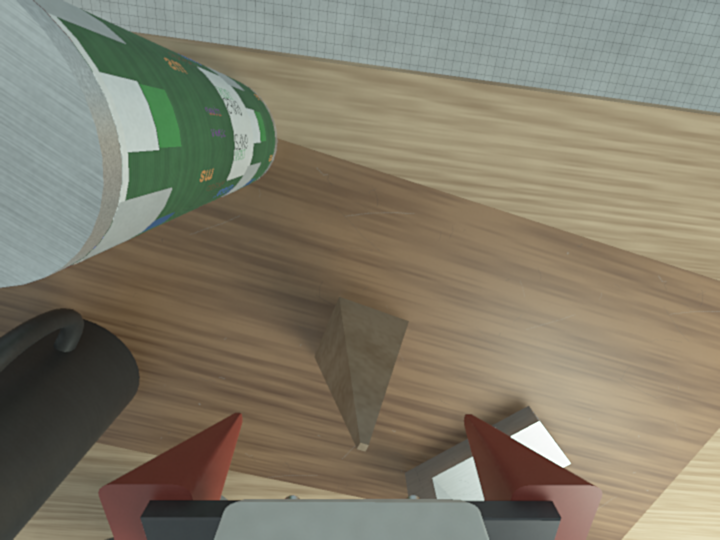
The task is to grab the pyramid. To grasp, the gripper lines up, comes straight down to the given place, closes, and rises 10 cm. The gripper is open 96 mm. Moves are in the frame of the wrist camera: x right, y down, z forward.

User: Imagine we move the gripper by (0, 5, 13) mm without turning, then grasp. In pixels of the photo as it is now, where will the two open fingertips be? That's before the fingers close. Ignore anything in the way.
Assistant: (250, 416) and (455, 417)

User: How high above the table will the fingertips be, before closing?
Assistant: 66 mm

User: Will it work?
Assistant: Yes.

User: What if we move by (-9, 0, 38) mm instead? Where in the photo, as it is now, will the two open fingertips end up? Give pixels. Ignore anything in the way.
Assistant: (248, 387) and (425, 388)

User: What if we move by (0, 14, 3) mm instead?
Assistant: (244, 445) and (461, 445)
